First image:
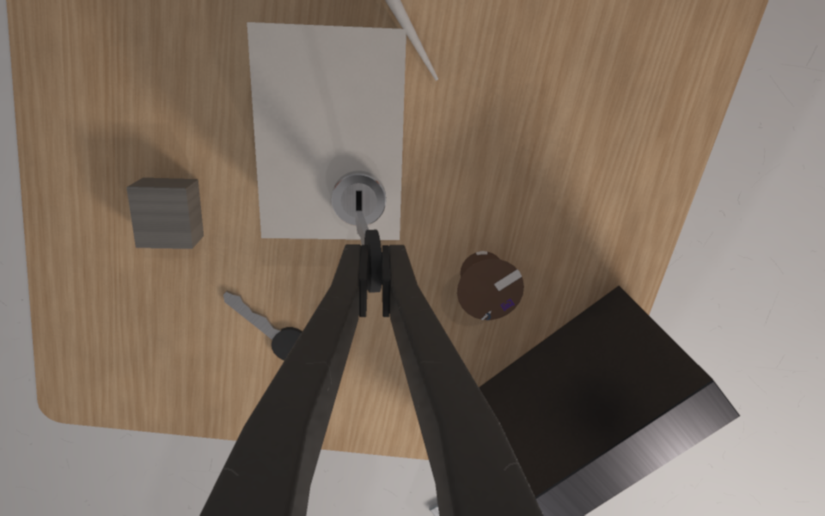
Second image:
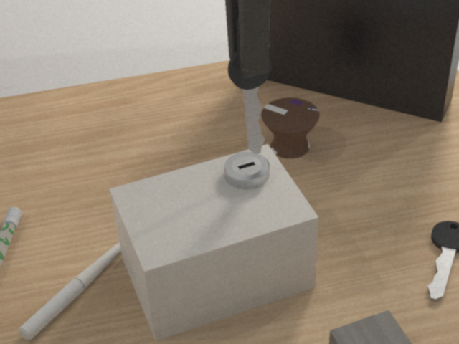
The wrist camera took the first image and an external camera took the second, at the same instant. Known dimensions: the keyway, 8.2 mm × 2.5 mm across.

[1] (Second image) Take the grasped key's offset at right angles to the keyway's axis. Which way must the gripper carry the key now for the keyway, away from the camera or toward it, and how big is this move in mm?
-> Toward the camera, 2 mm.
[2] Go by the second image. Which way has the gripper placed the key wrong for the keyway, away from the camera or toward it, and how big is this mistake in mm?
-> Away from the camera, 2 mm.
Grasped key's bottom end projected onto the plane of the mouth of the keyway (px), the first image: [358, 214]
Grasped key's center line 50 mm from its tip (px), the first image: [375, 269]
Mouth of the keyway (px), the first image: [358, 200]
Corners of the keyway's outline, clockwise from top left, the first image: [355, 190], [362, 190], [362, 211], [355, 210]
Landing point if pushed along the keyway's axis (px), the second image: [257, 162]
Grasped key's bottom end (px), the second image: [257, 152]
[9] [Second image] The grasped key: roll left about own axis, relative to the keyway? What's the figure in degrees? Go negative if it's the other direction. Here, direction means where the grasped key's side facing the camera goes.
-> 0
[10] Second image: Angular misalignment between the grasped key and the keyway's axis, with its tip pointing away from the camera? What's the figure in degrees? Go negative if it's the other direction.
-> -7
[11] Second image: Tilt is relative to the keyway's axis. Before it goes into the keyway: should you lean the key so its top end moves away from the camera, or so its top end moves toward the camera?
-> toward
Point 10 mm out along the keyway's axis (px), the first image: [358, 208]
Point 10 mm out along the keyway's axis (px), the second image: [246, 148]
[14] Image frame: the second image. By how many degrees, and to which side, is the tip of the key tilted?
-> 3° to the right
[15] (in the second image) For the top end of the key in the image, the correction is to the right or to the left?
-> right
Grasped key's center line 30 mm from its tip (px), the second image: [252, 94]
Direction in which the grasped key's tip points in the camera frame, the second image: [0.09, 0.82, 0.56]
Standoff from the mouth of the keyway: 6 mm
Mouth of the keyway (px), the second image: [246, 165]
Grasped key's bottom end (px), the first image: [358, 219]
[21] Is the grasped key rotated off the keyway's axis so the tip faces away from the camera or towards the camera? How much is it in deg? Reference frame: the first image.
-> Away, 1°
